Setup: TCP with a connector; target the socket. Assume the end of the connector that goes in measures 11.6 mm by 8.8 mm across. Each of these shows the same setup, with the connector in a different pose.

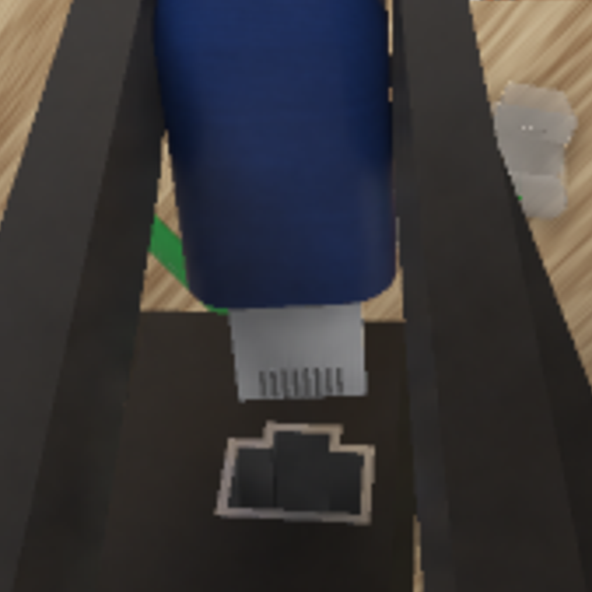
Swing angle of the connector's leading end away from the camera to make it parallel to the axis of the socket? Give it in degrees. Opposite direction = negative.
-3
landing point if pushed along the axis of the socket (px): (304, 427)
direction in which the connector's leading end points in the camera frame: [0.04, 0.85, 0.52]

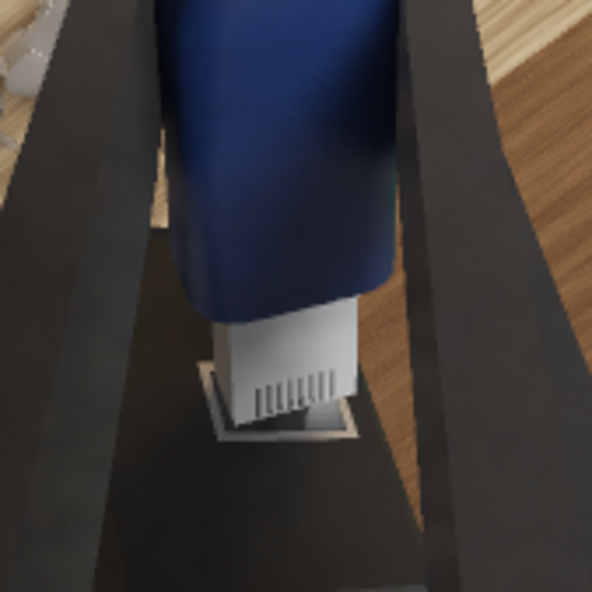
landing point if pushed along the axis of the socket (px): (278, 401)
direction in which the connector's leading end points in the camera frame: [0.00, 0.88, 0.48]

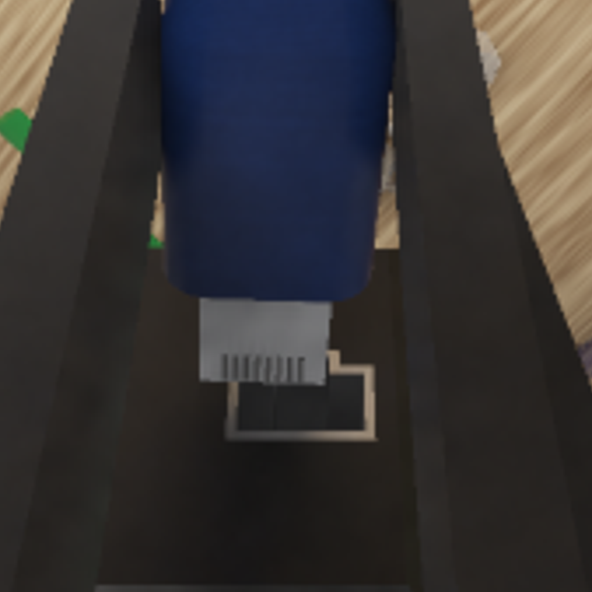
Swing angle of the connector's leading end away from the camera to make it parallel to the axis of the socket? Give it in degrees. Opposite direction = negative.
-4
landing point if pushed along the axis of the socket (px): (263, 384)
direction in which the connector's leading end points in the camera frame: [-0.07, 0.82, 0.56]

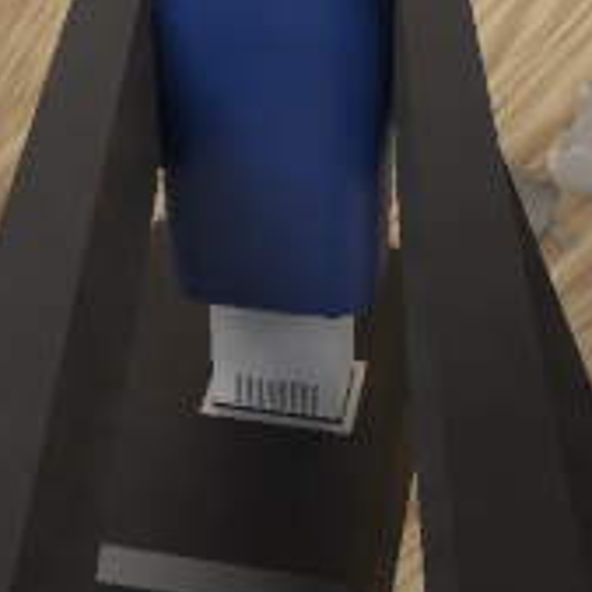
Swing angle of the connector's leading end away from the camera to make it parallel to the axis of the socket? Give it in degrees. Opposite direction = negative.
0
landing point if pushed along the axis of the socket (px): (285, 386)
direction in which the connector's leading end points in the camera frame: [0.00, 0.88, 0.48]

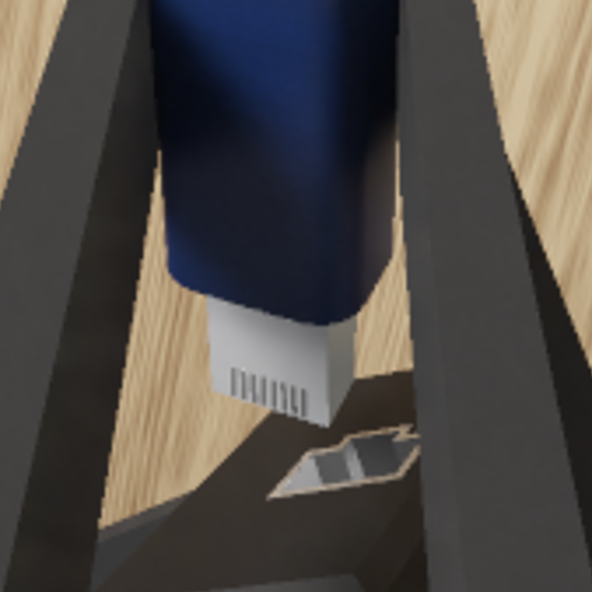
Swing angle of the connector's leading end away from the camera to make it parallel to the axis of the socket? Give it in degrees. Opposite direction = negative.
-30
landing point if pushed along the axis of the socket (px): (313, 466)
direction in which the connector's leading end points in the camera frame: [0.00, 0.88, 0.48]

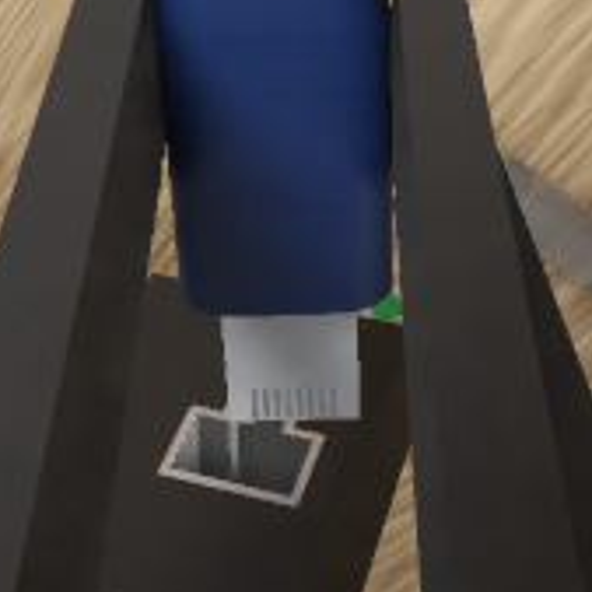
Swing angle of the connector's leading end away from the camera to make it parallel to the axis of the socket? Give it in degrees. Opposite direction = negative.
2
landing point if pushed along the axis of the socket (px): (297, 469)
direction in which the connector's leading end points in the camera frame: [0.03, 0.90, 0.44]

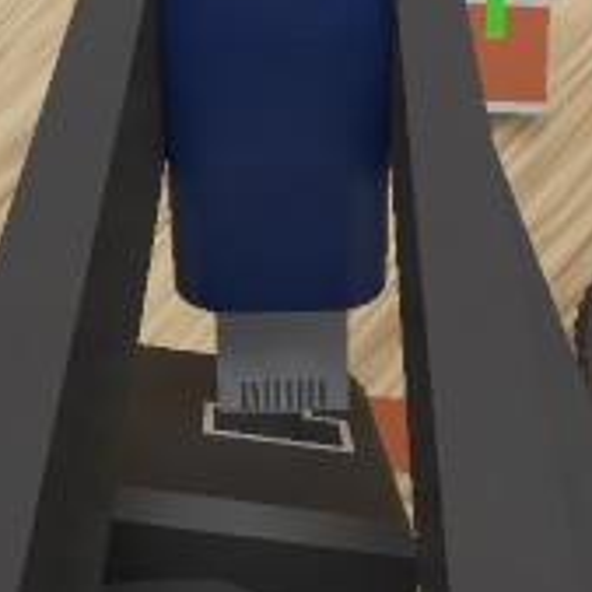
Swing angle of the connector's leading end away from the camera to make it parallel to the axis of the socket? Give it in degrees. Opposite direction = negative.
-30
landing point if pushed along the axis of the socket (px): (277, 432)
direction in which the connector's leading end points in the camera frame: [0.00, 0.88, 0.48]

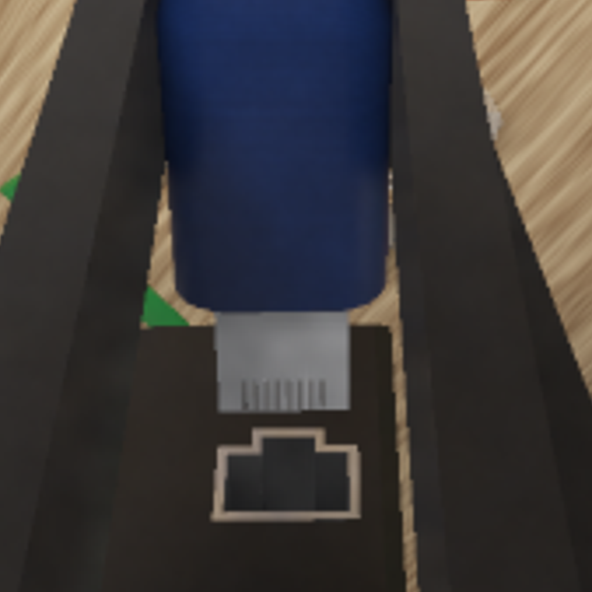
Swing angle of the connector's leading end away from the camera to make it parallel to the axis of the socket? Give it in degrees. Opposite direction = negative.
0
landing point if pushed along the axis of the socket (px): (287, 482)
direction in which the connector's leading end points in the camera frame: [0.00, 0.88, 0.48]
